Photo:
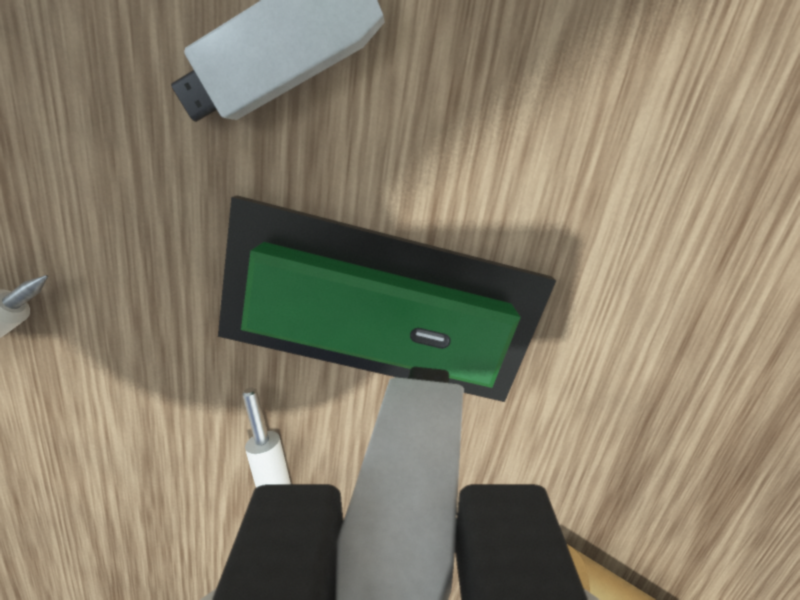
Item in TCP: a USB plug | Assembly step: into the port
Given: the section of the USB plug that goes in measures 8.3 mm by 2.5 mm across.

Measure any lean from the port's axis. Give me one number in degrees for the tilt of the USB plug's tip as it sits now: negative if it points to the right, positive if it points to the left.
-10°
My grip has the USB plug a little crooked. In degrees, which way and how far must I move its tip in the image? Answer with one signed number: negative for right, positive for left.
10°
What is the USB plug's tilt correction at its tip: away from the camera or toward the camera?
The tip needs 4° away from the camera.
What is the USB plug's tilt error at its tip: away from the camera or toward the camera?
The tip is off by 4° toward the camera.
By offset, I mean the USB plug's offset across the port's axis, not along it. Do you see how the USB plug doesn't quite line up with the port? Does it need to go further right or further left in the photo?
It needs to go further right.
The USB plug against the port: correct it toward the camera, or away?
toward the camera
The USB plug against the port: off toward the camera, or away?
away
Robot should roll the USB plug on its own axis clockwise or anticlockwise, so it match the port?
clockwise
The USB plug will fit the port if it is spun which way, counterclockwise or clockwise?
clockwise
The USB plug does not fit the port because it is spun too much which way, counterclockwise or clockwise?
counterclockwise
